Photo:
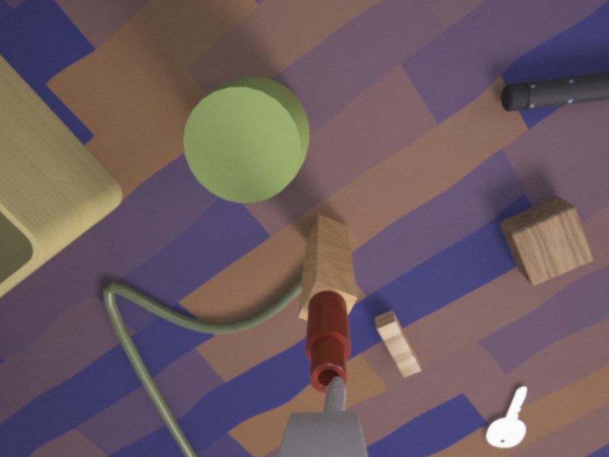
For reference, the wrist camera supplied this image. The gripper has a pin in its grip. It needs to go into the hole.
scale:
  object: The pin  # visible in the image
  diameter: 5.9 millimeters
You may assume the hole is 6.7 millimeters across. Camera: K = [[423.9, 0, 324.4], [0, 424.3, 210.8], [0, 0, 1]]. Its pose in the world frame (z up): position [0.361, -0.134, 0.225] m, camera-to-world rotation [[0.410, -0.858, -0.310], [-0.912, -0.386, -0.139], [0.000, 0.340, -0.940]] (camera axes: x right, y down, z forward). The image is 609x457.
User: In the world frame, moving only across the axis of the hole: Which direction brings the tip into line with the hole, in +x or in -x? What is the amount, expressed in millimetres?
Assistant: -x, 2.2 mm
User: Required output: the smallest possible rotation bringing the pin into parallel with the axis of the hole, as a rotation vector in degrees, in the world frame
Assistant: [3, 11, 0]
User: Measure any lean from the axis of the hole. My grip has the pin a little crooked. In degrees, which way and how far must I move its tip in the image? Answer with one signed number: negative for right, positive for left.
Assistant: 7°
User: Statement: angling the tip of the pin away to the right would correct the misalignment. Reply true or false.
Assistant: false
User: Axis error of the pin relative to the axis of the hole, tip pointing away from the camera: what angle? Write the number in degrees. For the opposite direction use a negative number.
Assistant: -9
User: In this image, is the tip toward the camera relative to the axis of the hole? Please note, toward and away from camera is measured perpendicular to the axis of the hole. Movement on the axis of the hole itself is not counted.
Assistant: yes
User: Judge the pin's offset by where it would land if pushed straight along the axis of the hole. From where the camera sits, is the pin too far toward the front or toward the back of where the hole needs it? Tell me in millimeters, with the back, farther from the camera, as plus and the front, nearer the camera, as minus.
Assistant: -1.0 mm
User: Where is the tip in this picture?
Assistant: [337, 380]
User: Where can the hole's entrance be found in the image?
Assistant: [328, 379]
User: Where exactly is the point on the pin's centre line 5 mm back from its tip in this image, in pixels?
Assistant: [335, 393]
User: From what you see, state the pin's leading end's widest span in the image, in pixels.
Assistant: 11 px
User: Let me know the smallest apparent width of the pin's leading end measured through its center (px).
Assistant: 7 px
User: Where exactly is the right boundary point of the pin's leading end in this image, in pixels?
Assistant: [343, 380]
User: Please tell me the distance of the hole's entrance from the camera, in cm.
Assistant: 14.3 cm
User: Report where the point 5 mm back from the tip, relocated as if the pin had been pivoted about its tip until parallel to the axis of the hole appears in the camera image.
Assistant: [338, 391]
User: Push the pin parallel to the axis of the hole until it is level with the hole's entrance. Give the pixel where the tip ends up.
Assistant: [337, 376]
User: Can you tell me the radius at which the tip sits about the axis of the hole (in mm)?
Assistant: 3.1 mm
